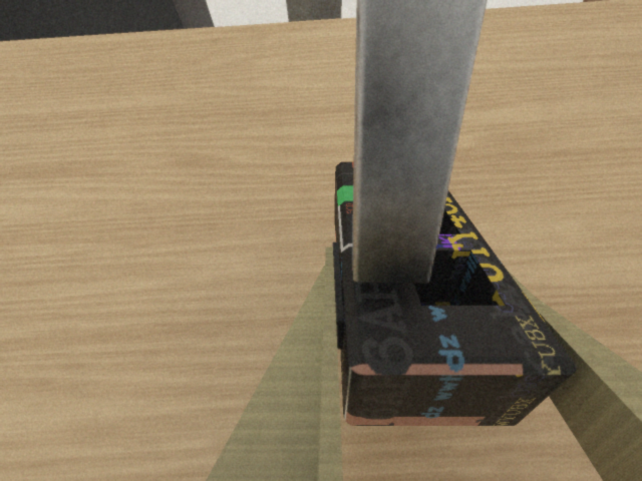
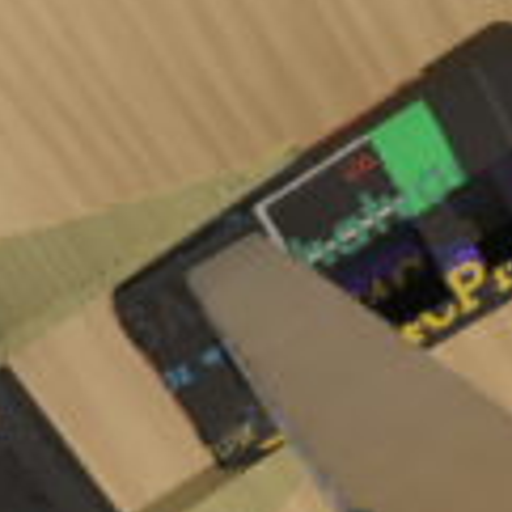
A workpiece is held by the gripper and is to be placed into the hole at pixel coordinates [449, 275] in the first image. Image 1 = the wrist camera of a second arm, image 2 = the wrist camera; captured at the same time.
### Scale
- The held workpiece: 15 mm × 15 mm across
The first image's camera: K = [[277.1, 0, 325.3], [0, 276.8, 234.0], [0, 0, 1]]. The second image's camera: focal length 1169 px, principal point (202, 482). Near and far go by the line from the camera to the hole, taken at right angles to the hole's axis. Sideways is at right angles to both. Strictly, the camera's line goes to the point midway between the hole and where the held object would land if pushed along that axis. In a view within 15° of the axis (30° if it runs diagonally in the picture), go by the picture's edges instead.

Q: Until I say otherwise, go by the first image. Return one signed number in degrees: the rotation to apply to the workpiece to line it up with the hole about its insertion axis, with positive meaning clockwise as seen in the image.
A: -4

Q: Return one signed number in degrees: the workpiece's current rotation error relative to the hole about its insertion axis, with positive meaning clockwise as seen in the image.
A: 4

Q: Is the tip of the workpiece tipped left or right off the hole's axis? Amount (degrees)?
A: 4° right

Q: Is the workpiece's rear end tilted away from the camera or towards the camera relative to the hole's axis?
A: Away

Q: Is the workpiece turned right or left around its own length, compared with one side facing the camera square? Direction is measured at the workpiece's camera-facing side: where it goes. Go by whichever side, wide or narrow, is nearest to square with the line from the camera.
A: Right

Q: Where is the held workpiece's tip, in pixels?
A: (387, 259)

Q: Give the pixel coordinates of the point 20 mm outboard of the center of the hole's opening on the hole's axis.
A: (479, 196)

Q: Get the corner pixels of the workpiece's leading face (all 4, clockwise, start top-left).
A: (352, 241), (415, 241), (430, 283), (353, 281)

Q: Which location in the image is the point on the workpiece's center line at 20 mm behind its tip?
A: (395, 171)

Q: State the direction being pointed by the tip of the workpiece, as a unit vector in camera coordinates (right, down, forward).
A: [0.04, 0.86, 0.52]

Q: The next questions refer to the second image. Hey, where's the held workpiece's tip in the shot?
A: (242, 289)

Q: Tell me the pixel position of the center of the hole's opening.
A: (276, 352)

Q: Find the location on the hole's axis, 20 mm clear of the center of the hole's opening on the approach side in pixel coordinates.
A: (289, 390)

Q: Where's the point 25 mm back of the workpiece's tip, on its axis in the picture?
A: (267, 316)

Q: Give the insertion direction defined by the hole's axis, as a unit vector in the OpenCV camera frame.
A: [-0.05, -0.41, 0.91]

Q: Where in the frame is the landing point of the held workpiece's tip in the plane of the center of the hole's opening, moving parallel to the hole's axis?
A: (240, 284)

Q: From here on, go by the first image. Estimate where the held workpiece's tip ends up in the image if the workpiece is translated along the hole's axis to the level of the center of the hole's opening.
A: (384, 271)

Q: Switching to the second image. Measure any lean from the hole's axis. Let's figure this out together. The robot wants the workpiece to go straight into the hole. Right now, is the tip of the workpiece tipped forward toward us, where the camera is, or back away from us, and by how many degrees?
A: Back away from us, 4 degrees.

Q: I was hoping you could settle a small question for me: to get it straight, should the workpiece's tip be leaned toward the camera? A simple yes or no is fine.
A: Yes
